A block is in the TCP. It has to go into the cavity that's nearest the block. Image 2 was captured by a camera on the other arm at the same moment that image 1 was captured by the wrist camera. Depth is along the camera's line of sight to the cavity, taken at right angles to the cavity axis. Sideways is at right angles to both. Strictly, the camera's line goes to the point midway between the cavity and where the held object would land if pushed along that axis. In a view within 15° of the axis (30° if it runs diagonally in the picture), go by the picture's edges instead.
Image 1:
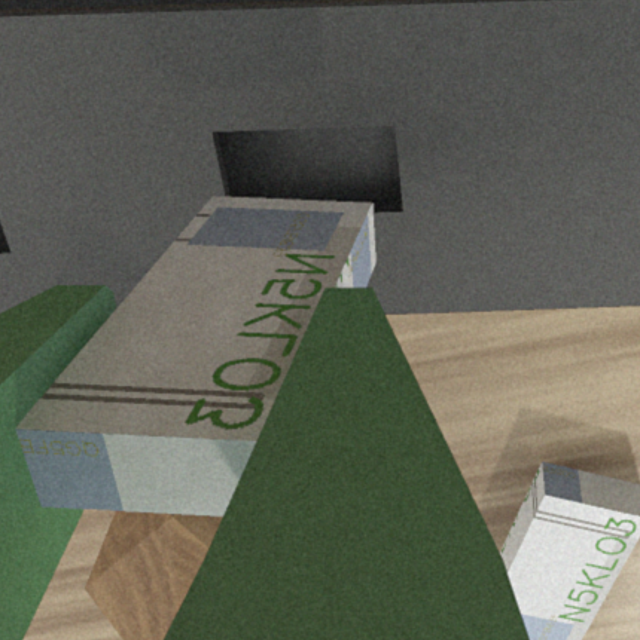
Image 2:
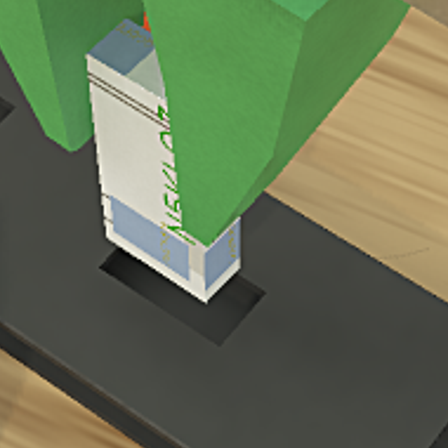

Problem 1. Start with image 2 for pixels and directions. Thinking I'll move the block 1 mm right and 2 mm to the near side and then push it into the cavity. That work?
Not yet. That move goes the wrong way. Tilt the block's tail end 3° right and 2° to the near side, pivoting on its tip. Roll it 3° counterclockwise, as seen from its tail end. Move the block 1 mm right and 2 mm to the far side. Then guide it straight in.
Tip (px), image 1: [295, 229]
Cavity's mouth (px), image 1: [310, 172]
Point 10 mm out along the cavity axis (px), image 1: [293, 207]
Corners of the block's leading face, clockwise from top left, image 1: [212, 196], [372, 203], [376, 261], [222, 255]
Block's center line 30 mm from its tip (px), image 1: [197, 394]
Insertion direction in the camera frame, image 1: [-0.03, -0.47, 0.88]
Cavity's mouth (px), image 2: [182, 279]
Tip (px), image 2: [172, 252]
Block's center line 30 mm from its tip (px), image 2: [163, 116]
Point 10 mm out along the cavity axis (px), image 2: [183, 242]
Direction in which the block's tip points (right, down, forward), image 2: [0.08, 0.60, 0.80]
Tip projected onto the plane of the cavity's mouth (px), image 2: [171, 291]
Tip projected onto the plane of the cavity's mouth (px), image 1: [312, 191]
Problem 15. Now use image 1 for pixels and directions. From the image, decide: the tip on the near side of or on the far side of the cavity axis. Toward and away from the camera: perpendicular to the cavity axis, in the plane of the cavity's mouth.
Far side
